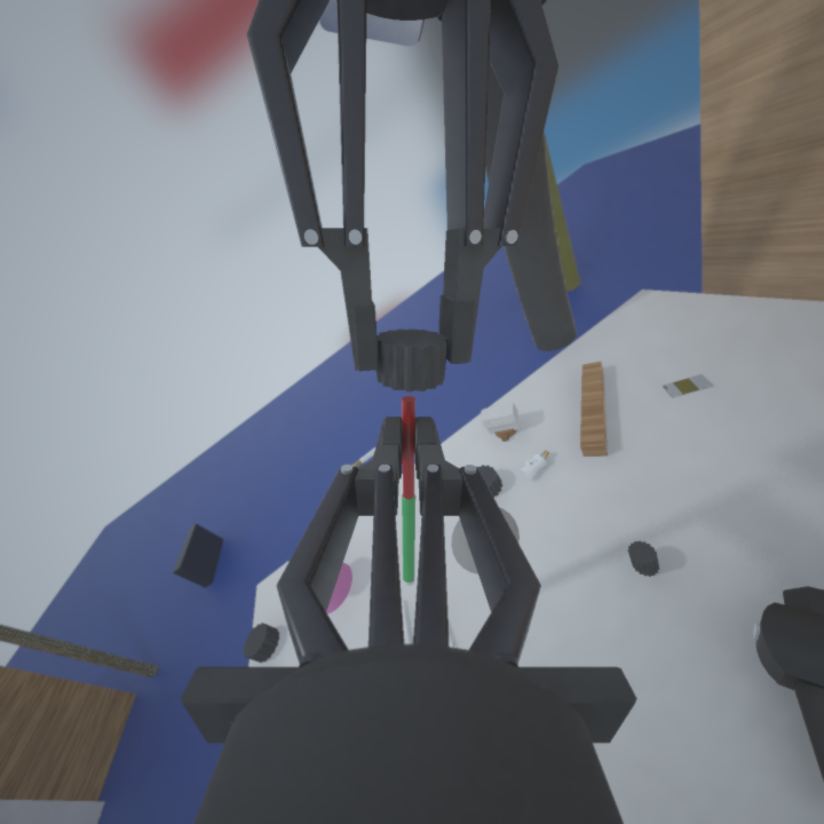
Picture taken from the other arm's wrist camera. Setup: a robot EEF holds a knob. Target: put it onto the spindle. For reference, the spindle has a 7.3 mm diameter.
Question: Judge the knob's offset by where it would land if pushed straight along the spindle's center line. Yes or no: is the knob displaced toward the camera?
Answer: Yes

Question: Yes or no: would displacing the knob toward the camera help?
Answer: No

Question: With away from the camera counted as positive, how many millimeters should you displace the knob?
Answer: 4 mm
